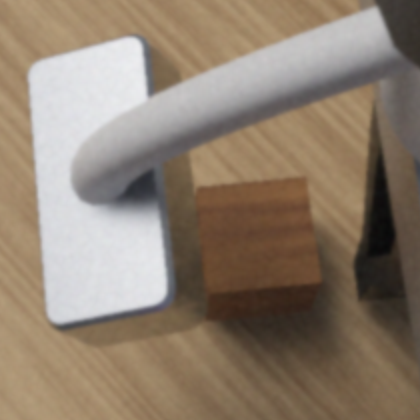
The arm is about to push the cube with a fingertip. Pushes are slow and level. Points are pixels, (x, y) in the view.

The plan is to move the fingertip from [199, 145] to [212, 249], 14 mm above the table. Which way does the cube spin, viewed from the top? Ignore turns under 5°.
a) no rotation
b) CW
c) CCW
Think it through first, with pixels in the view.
In the view, it goes mostly down.
The center of mass is at [254, 250].
The push's line passes left of the center of mass.
Pushing down, left of the center of mass, turns it counterclockwise.
Answer: c
